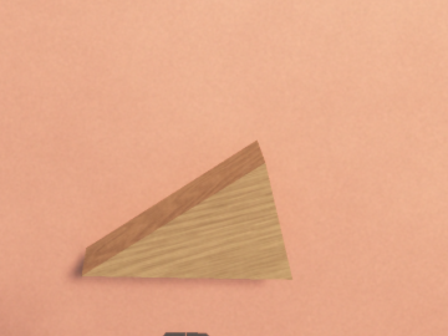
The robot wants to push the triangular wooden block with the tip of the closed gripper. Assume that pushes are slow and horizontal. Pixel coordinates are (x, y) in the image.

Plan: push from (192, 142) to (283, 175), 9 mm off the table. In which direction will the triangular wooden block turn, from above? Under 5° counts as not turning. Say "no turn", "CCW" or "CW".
CW
